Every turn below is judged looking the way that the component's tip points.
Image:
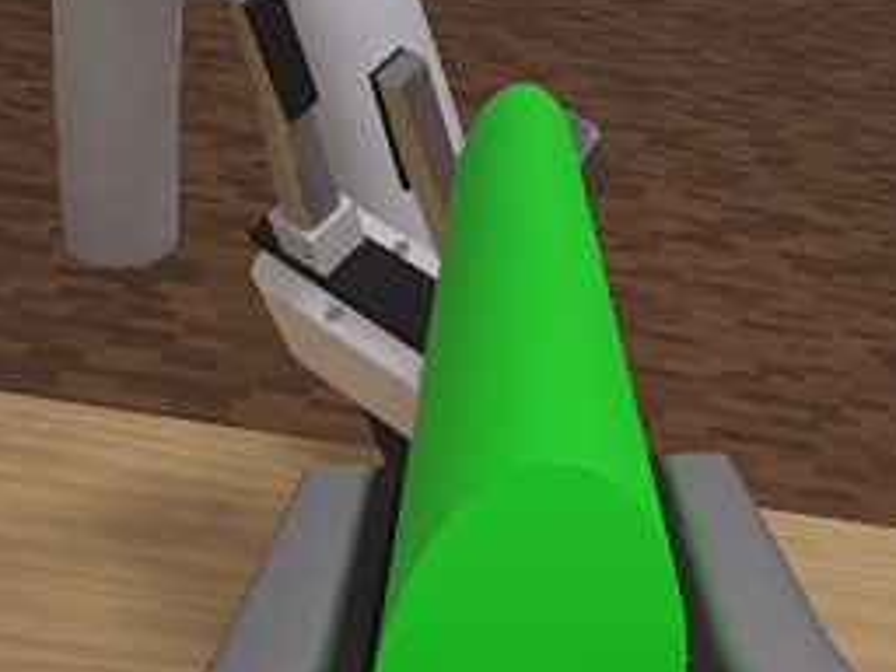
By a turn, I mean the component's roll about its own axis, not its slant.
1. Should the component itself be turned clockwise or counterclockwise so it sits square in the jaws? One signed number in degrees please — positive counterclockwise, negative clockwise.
+9
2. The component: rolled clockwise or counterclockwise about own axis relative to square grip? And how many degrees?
clockwise, 9°
